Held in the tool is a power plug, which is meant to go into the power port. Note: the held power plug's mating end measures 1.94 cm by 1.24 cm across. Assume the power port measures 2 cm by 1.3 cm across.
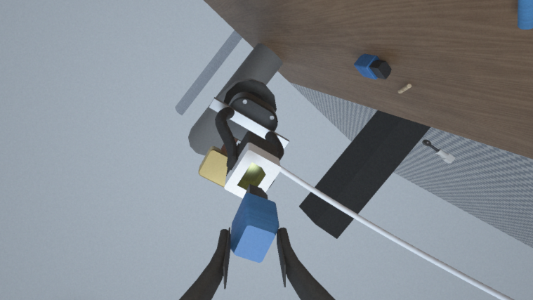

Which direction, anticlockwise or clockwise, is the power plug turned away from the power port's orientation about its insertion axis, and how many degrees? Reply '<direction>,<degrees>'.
anticlockwise,8.9

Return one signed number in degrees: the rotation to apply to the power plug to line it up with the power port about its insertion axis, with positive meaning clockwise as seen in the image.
8.9
